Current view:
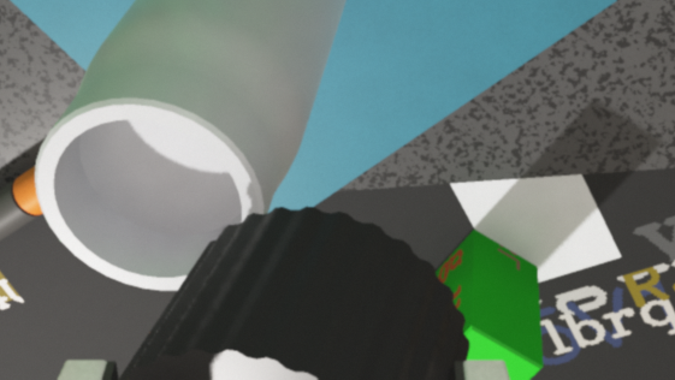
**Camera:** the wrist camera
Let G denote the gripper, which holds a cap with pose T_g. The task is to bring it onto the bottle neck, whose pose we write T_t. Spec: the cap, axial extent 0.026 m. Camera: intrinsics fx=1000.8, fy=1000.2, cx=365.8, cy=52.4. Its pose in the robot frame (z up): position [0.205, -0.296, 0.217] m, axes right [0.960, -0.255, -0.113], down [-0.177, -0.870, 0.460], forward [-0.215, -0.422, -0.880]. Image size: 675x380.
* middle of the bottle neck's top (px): [147, 202]
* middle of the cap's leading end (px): [326, 327]
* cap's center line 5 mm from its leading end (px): [315, 353]
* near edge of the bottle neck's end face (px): [172, 112]
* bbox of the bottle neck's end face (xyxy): [37, 104, 257, 290]
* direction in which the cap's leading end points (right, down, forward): [0.26, -0.43, 0.86]
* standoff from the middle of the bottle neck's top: 11 mm
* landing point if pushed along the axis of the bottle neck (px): [338, 271]
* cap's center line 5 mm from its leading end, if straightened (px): [320, 354]
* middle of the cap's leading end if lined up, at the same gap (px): [120, 253]
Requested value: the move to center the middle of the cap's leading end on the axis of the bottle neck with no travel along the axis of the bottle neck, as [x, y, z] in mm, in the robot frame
[-23.7, 16.6, 0.0]
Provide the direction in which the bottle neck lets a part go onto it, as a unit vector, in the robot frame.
[0.00, 0.00, -1.00]
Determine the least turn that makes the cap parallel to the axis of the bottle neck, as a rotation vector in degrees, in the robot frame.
[3, 8, 0]
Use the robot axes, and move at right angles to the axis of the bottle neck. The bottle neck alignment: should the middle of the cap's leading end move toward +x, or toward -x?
-x
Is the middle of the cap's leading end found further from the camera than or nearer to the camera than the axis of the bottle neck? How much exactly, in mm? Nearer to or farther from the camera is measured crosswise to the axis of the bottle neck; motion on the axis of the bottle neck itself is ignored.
further, 1 mm
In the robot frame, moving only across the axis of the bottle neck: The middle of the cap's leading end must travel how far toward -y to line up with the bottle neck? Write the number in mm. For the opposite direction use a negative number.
-17
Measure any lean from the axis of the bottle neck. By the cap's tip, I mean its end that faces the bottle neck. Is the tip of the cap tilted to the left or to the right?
The tip is tilted to the right.
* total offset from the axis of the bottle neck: 29 mm
